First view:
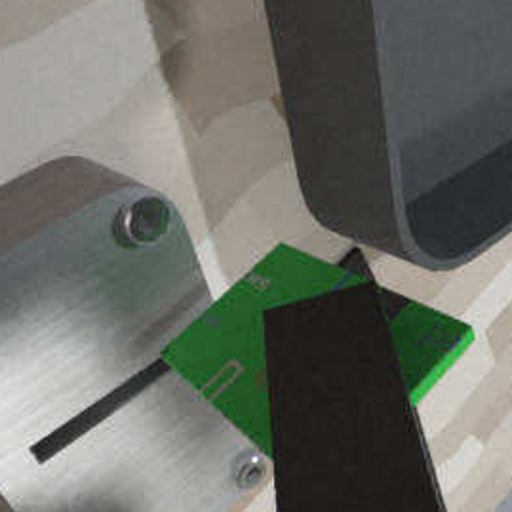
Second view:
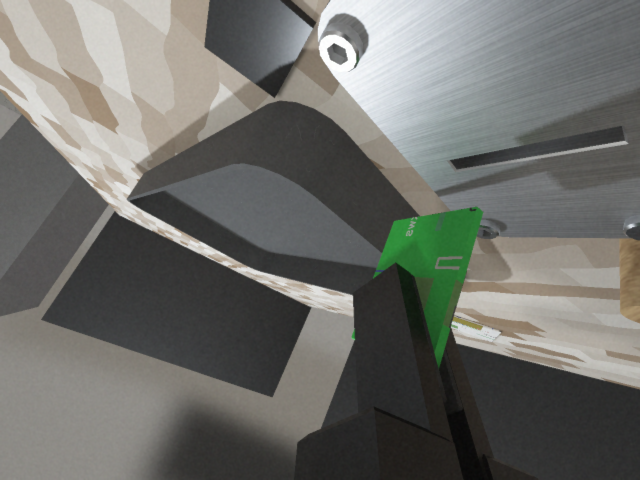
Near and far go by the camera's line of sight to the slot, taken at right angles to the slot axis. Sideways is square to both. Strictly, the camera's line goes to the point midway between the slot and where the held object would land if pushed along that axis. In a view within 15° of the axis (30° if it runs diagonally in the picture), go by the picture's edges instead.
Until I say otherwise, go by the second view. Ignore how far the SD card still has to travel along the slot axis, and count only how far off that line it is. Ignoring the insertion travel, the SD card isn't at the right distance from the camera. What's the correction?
Bring it closer to the camera.
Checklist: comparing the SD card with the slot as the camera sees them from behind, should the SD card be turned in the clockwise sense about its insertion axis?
Yes
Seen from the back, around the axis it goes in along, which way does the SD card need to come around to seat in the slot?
Clockwise
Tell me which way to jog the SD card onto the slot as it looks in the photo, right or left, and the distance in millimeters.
Right, 12.0 millimeters
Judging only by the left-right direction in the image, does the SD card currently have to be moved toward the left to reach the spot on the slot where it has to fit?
No
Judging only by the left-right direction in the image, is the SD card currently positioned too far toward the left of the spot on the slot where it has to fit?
Yes
